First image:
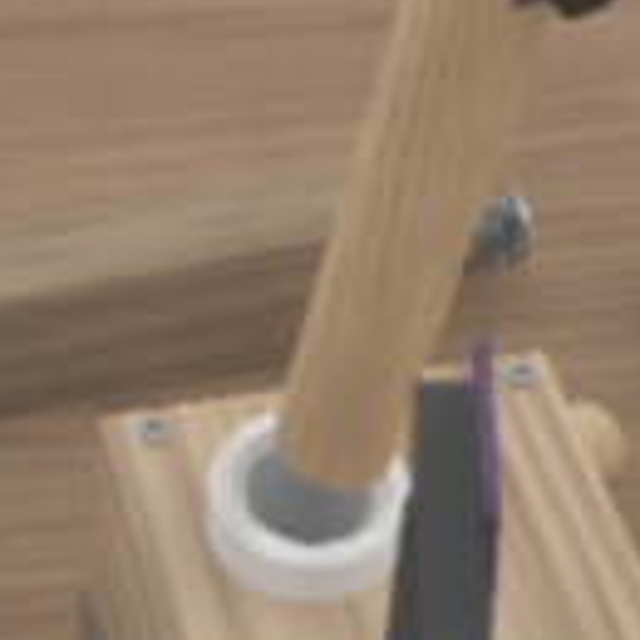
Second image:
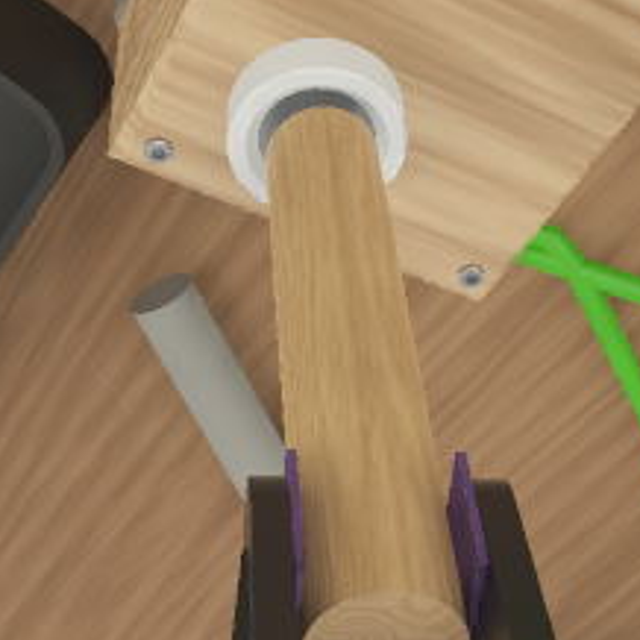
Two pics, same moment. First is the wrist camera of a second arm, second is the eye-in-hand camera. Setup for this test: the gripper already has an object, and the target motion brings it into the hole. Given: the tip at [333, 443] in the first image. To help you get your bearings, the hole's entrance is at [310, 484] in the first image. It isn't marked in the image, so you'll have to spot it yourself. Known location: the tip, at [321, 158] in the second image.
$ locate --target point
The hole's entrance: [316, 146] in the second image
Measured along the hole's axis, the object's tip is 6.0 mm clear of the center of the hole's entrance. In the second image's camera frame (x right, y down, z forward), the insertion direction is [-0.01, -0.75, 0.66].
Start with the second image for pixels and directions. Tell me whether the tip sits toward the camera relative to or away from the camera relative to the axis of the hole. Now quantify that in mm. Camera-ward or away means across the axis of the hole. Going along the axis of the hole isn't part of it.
toward, 2.5 mm

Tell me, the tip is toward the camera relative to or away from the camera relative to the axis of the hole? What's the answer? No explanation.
toward

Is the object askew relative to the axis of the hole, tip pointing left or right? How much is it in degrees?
left, 2°

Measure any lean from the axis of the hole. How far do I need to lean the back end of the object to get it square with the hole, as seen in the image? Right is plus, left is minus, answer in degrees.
-2°

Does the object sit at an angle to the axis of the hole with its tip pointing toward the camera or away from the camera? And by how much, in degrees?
away, 8°

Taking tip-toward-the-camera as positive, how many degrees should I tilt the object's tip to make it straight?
8 degrees

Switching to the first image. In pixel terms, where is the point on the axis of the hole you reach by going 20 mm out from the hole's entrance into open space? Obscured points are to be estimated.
[328, 373]

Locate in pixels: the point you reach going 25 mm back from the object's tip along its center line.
[384, 288]

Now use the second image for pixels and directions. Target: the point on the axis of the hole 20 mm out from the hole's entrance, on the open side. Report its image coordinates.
[322, 243]

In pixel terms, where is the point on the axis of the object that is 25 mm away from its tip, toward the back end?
[335, 261]

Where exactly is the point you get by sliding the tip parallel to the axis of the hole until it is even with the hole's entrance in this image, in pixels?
[320, 130]

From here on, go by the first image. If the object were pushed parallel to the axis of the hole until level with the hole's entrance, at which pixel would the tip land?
[327, 476]
